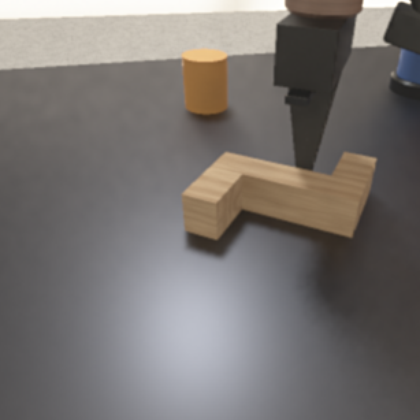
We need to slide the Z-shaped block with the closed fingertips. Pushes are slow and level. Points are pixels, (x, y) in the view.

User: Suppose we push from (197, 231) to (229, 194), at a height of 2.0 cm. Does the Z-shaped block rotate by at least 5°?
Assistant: Yes
